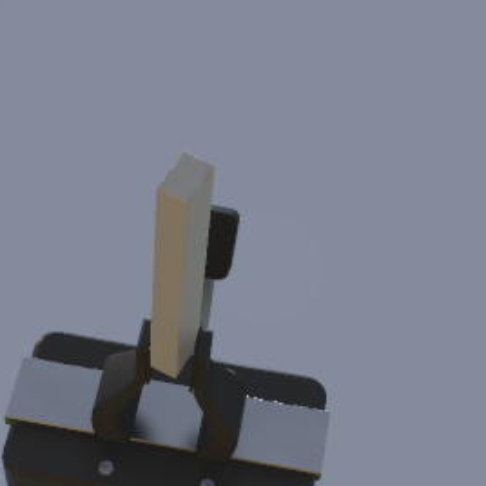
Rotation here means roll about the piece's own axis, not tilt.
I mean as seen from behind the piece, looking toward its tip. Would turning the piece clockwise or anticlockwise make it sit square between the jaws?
clockwise
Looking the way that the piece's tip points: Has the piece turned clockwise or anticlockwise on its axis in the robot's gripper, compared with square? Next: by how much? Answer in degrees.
anticlockwise, 18.8 degrees
